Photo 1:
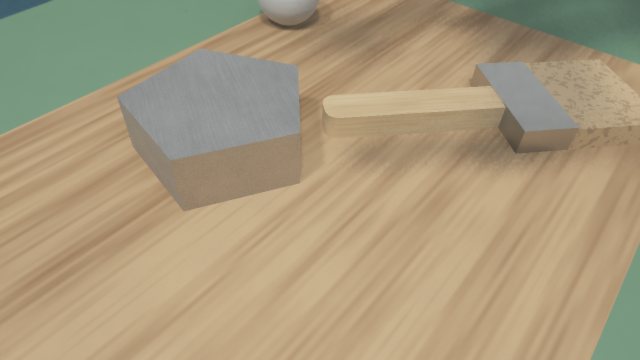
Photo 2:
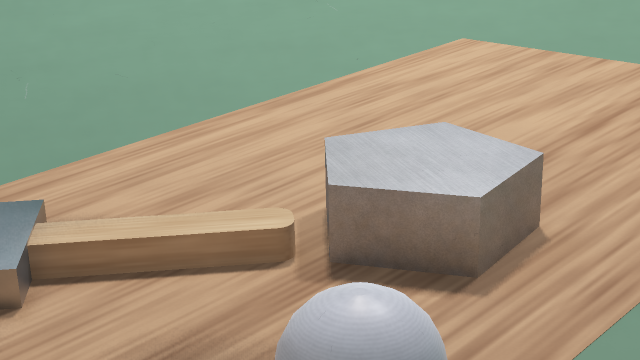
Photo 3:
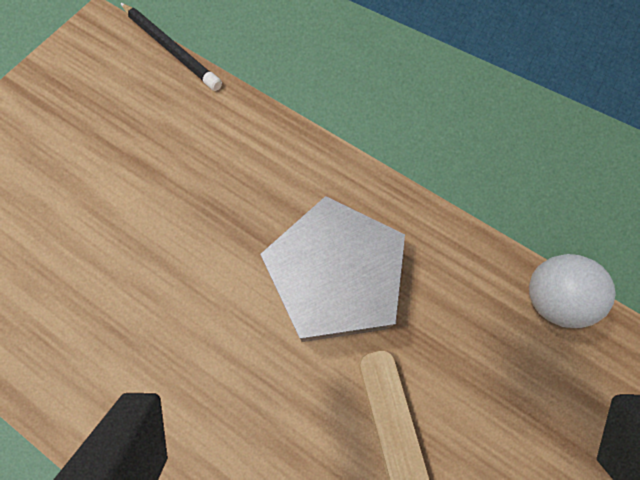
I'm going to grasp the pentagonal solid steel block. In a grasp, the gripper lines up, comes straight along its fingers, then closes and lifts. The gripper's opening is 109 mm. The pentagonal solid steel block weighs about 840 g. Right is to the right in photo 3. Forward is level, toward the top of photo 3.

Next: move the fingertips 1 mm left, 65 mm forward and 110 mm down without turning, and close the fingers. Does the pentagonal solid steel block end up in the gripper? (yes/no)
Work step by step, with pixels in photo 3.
Open fingertips: (246, 275) and (441, 276)
Their height above the table: 12 mm
Way in: clear.
The fingers overlap it by 26 mm from their tips.
Width at the pads: 74 mm
Once gripped, the pads press on it about 20° from head-on.
Weight: about 840 g
Center of mass: (335, 273)
The pads can hold that.
Answer: yes
